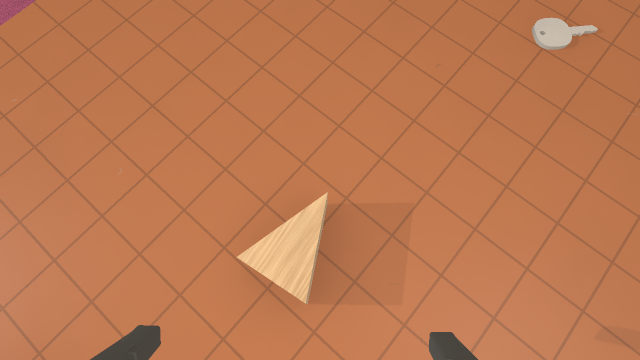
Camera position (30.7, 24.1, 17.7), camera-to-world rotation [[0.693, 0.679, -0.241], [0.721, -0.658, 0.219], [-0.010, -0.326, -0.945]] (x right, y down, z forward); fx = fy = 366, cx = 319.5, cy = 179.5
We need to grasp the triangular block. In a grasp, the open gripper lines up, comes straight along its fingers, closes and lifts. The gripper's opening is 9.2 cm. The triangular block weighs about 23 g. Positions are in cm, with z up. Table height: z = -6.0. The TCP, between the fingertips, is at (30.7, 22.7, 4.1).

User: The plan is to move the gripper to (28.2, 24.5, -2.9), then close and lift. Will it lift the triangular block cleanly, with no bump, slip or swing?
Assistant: No

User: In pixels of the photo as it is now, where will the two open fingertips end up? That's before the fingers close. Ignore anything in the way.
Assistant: (214, 264) and (381, 267)

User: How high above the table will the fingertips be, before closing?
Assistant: 3.1 cm
